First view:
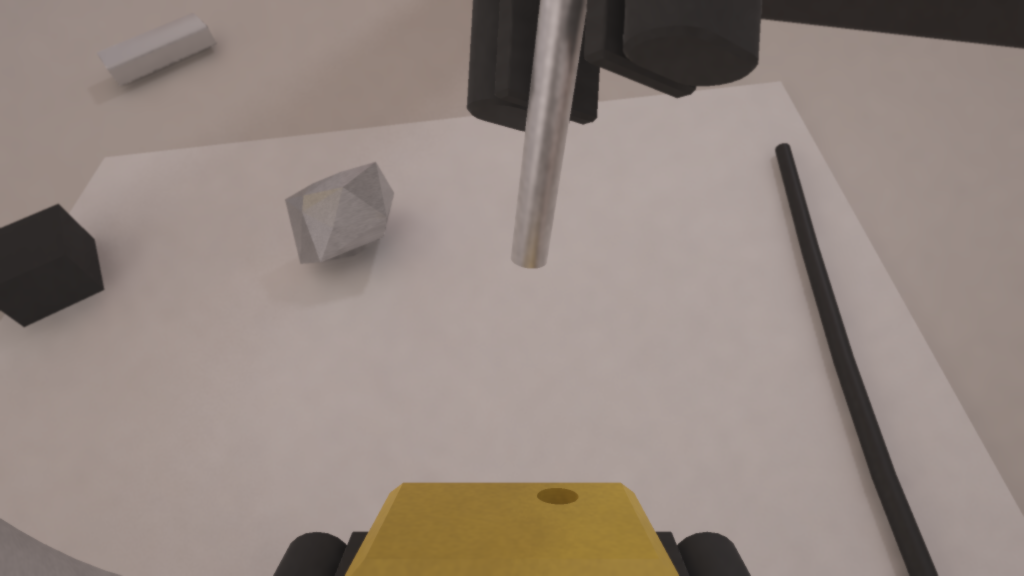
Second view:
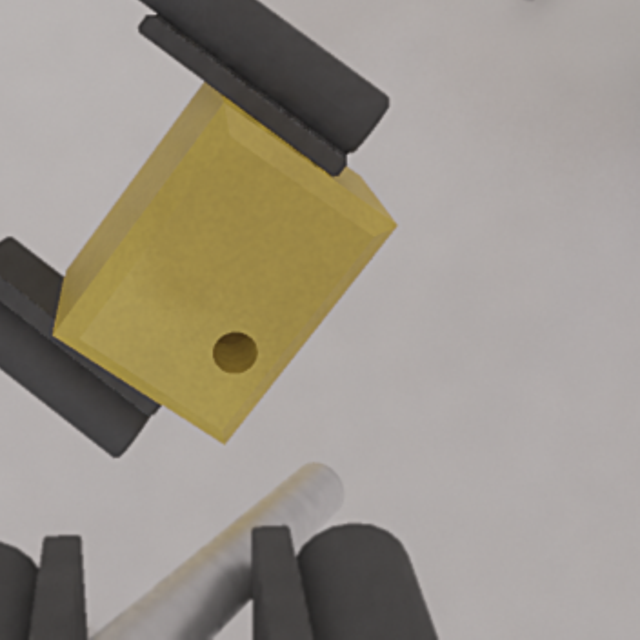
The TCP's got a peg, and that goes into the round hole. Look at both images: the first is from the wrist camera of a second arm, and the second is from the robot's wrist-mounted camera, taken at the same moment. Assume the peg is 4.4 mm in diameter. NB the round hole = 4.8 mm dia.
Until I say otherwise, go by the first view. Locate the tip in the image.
[528, 259]
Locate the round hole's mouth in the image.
[557, 495]
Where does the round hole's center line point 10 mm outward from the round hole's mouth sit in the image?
[557, 410]
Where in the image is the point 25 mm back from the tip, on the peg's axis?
[559, 33]
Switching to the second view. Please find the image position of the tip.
[317, 490]
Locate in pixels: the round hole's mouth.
[235, 352]
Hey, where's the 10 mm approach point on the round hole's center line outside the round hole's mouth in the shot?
[244, 398]
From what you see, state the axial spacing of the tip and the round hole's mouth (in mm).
27.4 mm
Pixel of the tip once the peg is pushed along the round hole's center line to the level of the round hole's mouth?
[275, 343]
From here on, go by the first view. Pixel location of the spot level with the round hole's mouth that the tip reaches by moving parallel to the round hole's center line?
[528, 486]
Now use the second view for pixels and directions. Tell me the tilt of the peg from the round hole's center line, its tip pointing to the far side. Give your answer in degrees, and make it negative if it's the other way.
21
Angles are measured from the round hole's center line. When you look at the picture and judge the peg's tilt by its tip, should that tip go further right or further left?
The tip should go further left.
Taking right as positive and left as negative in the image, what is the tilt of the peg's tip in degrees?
24°
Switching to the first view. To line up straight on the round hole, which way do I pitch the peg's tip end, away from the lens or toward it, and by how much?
Toward the lens, 31°
